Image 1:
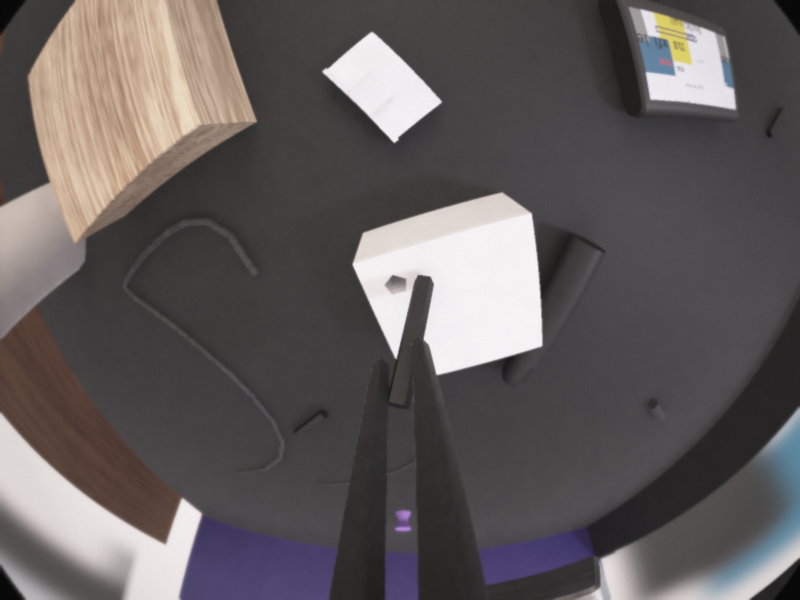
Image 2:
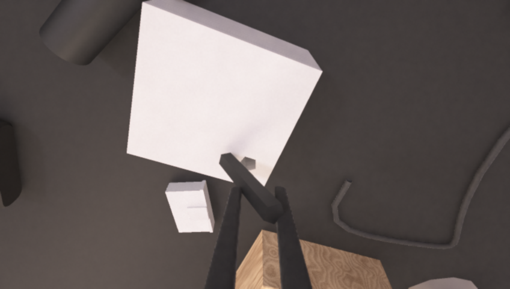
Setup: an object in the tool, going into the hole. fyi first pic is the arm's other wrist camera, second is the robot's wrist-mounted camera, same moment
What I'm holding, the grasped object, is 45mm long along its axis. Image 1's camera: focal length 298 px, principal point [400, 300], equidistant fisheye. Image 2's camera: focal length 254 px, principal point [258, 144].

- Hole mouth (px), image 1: [396, 285]
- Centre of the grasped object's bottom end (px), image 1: [424, 280]
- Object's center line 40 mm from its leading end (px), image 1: [400, 390]
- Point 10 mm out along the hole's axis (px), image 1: [395, 300]
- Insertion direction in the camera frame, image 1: [0.00, -0.53, 0.85]
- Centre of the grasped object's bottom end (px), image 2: [226, 159]
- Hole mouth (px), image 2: [247, 164]
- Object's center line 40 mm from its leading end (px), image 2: [267, 205]
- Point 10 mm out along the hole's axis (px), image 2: [247, 178]
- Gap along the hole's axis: 0.17 cm
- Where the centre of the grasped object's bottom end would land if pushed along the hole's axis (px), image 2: [226, 157]
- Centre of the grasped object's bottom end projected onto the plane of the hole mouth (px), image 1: [423, 278]
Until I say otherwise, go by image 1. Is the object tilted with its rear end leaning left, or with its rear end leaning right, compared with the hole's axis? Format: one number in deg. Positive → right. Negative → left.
-14
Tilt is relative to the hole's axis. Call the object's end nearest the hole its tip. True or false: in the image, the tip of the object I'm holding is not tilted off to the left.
True
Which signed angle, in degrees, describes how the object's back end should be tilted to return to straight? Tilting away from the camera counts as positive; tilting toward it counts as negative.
-25°
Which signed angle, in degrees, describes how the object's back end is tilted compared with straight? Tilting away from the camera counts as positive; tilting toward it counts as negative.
+25°
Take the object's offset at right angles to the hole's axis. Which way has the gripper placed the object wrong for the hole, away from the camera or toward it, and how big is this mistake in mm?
Toward the camera, 2.2 mm.
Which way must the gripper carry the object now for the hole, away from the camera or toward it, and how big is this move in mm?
Away from the camera, 2.2 mm.
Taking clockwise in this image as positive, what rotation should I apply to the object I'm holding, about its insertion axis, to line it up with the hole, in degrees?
+18°
